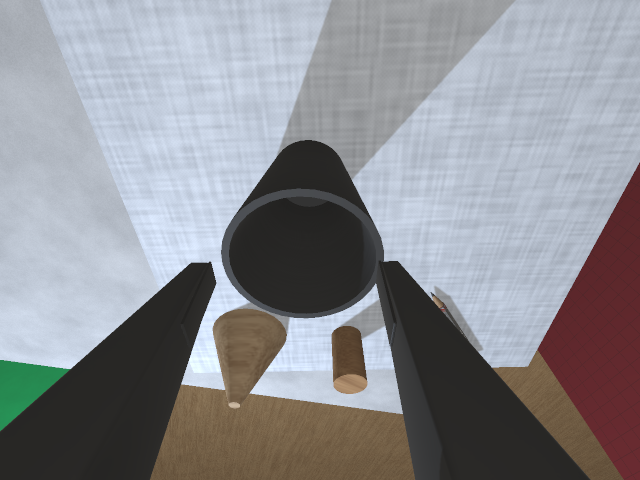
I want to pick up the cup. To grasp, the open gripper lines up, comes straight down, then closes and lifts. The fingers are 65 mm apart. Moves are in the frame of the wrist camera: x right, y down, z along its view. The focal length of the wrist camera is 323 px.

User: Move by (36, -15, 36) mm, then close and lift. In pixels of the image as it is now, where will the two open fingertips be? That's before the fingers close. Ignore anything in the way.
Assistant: (307, 235) and (435, 234)

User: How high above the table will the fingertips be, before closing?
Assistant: 82 mm

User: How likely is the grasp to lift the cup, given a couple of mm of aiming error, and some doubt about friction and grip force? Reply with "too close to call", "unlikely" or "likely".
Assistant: likely
